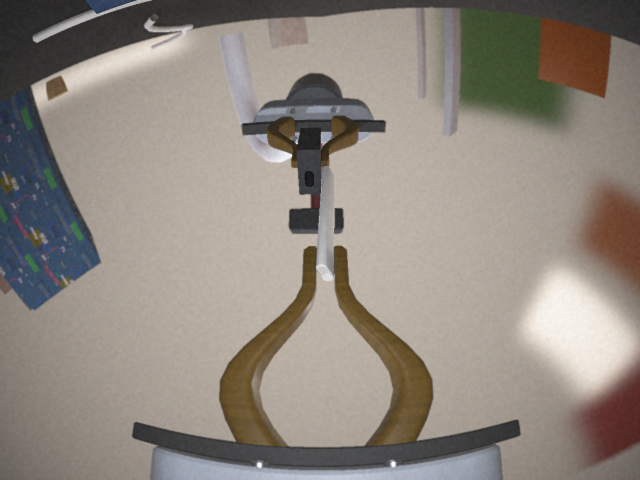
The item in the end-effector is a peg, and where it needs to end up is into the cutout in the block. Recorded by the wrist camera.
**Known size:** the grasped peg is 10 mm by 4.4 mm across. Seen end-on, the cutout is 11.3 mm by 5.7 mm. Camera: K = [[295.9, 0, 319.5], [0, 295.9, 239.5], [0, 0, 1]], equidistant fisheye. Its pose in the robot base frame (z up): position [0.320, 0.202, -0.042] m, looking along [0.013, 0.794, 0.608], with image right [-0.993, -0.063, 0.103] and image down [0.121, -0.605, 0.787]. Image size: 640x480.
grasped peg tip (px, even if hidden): (328, 172)
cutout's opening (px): (309, 179)
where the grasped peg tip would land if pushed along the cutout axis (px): (328, 171)
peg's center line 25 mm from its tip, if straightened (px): (329, 194)
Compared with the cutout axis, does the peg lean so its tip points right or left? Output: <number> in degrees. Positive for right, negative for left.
+1.8
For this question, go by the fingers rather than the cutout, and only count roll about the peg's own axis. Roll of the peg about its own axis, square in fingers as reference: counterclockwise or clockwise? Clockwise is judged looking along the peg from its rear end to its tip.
counterclockwise
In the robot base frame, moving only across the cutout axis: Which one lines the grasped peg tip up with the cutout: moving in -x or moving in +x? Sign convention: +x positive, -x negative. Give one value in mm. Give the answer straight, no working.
+12
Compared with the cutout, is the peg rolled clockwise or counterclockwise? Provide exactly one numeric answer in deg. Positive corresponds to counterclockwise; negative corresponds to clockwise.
+26.5
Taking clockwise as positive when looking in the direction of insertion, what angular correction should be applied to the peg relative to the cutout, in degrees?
26.5°
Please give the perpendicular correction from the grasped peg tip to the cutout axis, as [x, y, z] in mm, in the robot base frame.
[11.8, 1.1, 4.4]
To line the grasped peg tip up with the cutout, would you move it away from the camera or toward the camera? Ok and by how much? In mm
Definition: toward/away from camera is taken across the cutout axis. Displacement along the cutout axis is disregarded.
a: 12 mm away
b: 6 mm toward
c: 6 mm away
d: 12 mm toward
c
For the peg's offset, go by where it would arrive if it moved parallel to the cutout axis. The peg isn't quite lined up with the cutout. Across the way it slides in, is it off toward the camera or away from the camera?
toward
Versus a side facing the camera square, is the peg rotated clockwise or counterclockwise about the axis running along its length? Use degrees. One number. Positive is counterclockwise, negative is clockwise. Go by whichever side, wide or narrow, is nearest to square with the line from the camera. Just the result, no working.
+28.3
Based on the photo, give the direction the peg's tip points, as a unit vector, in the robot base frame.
[-0.11, 0.99, -0.06]
